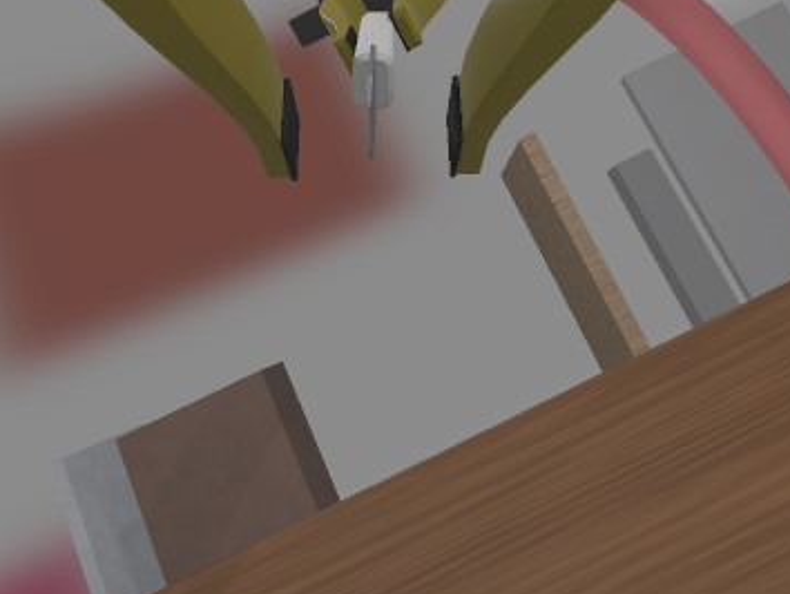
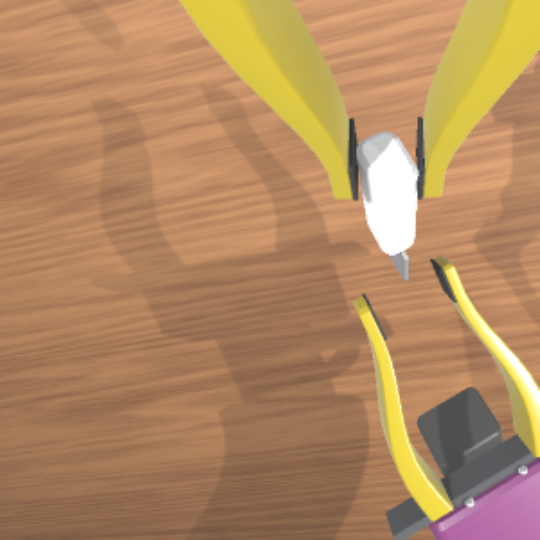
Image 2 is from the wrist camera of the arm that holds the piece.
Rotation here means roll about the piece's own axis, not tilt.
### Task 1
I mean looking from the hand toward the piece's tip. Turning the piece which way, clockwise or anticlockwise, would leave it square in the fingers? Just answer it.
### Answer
clockwise
